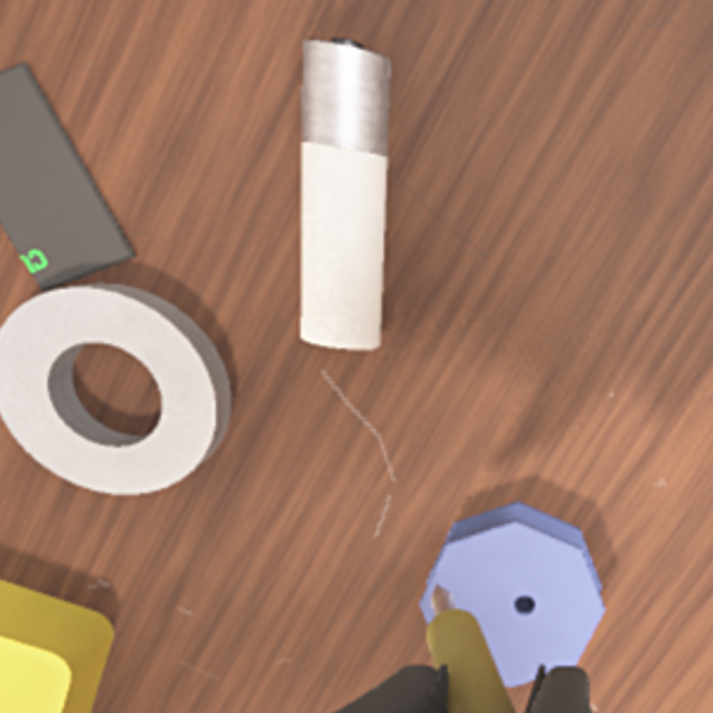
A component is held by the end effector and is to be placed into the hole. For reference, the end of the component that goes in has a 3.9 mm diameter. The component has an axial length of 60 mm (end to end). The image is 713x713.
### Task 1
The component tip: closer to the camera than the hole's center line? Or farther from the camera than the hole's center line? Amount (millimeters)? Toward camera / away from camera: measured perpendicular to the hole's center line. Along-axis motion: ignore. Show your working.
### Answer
Tip at (437, 585), hole at (524, 605)
Gap along the axis ≈ 17.0 mm
Pushed straight in, it lands at (446, 552)
Its miss has a component of 40.5 px closer to the camera
Scale that way ≈ 4.32 px/mm
Offset = 40.5 / 4.32 = 9.4 mm
Final answer: 9.4 mm closer
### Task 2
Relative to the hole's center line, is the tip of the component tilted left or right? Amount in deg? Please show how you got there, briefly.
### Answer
Tip at (437, 585)
30 mm back along its center line: (464, 663)
If it were straight, that would be at (415, 661)
The difference has a component of 48.4 px right
At about 6.43 px/mm, that's 48.4 / 6.43 = 7.5 mm
Its tail end leans asin(7.5 / 30) = 14° that way, so its tip points left
Final answer: 14° left
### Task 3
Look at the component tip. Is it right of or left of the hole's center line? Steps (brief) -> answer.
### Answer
Tip at (437, 585), hole at (524, 605)
Gap along the axis ≈ 17.0 mm
Pushed straight in, it lands at (446, 552)
Its miss has a component of 85.4 px left
Scale that way ≈ 4.81 px/mm
Offset = 85.4 / 4.81 = 17.8 mm
Final answer: Left
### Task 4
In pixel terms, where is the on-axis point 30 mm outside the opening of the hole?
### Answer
(520, 674)
